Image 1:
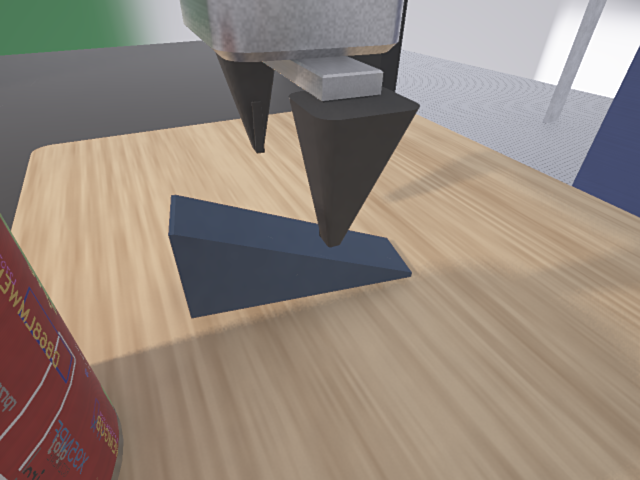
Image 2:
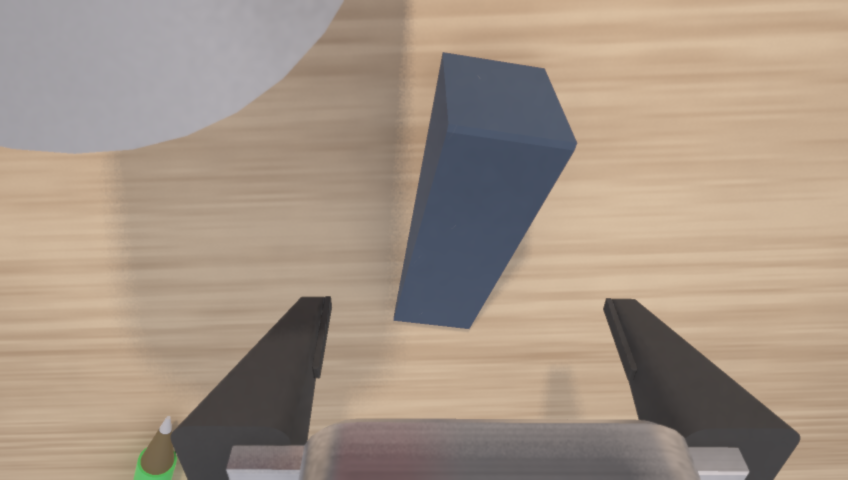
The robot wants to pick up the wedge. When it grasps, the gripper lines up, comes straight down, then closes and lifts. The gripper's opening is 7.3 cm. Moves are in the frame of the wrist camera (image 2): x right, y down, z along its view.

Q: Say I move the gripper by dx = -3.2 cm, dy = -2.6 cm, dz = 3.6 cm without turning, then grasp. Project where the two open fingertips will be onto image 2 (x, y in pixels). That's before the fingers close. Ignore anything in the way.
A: [250, 209] and [473, 211]

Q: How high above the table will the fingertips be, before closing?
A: 0.7 cm

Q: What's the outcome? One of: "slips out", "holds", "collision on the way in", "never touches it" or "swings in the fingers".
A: collision on the way in
